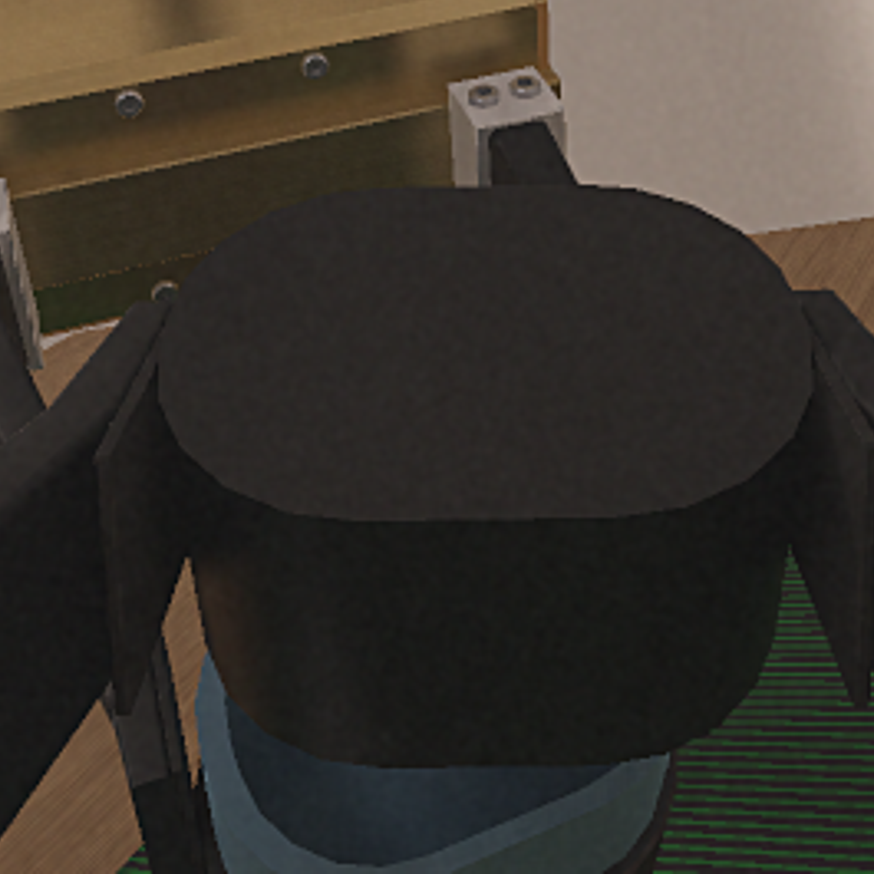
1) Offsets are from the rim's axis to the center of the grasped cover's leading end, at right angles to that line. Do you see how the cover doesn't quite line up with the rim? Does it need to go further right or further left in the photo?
It needs to go further left.
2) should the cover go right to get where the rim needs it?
no
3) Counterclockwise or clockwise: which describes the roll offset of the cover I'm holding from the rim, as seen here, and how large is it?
Clockwise, 23°.
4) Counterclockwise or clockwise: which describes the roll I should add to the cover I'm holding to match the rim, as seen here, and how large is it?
Counterclockwise, 23°.
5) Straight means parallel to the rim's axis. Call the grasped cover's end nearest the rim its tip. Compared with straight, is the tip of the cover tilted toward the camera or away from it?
The tip is tilted 7° toward the camera.
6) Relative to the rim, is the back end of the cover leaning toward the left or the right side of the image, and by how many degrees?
Toward the left side, 4 degrees
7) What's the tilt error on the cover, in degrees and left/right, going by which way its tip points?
4° right
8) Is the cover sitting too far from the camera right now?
Yes
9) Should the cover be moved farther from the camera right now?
No
